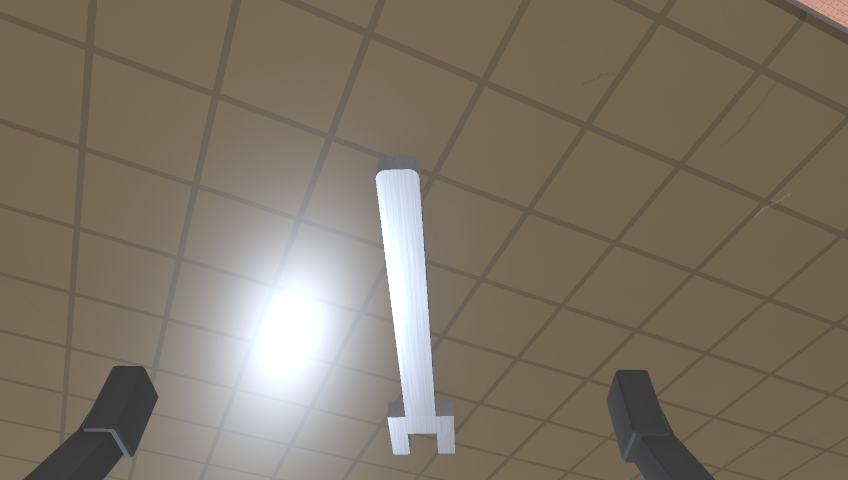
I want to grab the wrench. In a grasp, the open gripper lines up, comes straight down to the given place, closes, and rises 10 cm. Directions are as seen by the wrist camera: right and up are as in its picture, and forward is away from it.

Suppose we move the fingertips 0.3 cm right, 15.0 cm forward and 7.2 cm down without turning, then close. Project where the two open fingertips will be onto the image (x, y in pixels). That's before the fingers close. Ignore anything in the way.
(303, 455) and (518, 457)

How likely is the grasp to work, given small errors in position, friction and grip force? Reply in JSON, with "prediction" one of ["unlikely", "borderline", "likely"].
{"prediction": "unlikely"}

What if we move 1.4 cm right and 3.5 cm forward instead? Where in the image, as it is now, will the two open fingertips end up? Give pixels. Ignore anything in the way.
(258, 352) and (621, 354)

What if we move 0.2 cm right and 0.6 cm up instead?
(163, 356) and (620, 360)

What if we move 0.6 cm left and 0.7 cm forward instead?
(141, 374) and (574, 377)
